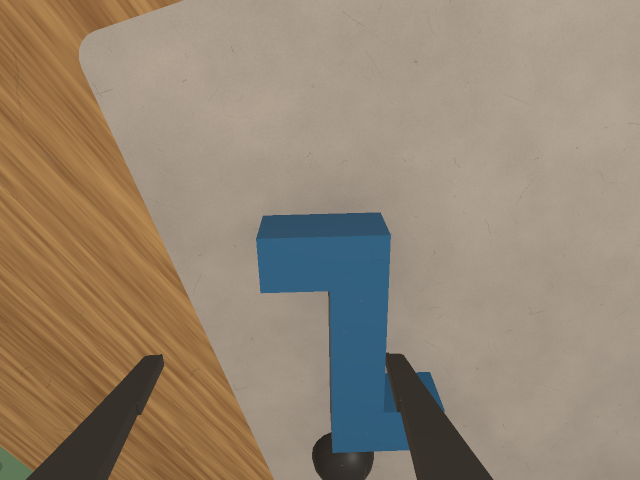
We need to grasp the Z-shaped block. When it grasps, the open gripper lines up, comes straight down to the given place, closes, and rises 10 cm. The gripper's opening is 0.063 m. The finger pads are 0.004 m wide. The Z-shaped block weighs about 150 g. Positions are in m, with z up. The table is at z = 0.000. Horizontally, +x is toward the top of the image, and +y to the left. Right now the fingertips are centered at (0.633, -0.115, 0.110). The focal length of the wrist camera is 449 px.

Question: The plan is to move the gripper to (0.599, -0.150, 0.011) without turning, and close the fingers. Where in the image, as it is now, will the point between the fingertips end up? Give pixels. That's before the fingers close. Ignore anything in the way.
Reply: (358, 294)

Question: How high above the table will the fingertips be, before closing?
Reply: 0.011 m

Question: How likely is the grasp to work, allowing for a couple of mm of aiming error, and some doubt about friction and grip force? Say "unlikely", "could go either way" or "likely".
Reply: likely
